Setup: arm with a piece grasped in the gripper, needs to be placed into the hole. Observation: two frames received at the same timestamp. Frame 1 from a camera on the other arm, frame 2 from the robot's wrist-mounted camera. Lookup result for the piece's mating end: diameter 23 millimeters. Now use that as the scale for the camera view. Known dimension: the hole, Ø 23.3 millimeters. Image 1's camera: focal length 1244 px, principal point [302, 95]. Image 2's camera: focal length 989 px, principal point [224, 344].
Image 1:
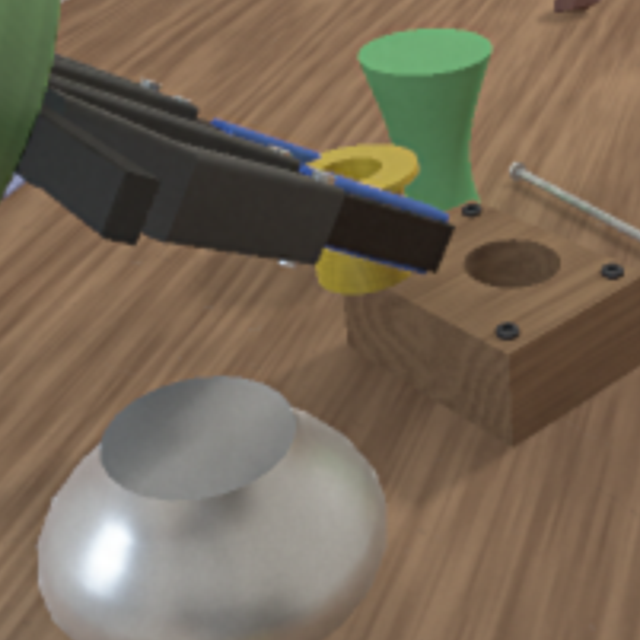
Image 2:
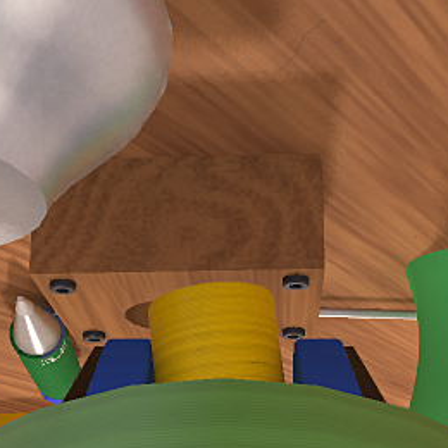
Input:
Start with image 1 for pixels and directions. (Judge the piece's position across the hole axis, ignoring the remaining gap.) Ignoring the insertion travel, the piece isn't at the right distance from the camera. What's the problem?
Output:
It's too close to the camera.
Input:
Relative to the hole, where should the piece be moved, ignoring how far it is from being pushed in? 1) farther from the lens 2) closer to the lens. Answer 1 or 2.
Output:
1
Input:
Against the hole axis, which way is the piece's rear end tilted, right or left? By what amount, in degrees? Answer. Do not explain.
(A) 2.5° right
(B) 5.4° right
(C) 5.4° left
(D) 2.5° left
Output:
C
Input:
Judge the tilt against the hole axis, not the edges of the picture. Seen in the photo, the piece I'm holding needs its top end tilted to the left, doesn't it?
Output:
No
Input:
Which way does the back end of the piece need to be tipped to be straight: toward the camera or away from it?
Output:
The back end needs to be tipped toward the camera.
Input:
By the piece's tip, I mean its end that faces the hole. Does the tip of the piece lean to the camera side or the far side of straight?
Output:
It leans to the camera side, by 3.9°.
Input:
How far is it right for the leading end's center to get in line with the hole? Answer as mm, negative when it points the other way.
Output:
+34
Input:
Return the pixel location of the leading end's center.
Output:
[367, 270]
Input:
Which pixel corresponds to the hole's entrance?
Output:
[511, 262]
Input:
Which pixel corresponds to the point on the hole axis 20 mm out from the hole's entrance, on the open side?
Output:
[508, 188]
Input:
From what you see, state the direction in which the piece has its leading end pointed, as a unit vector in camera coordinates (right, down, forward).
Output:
[0.19, 0.94, 0.29]
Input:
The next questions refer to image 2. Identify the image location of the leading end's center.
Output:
[210, 305]
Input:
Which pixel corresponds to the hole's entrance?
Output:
[177, 316]
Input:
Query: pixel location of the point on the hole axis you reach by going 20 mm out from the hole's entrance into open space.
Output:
[176, 405]
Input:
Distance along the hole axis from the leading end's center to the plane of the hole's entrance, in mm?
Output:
10 mm
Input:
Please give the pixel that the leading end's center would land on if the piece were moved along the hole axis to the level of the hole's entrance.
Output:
[211, 255]
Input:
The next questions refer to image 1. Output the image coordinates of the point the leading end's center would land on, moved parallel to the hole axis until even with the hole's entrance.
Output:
[370, 306]
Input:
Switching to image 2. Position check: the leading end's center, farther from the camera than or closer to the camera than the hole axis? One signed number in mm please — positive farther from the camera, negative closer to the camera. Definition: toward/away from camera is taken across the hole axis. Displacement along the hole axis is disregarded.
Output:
-37
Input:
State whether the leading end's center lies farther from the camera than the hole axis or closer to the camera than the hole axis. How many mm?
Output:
closer, 37 mm
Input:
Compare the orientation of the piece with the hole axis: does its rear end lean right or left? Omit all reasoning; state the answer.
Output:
right
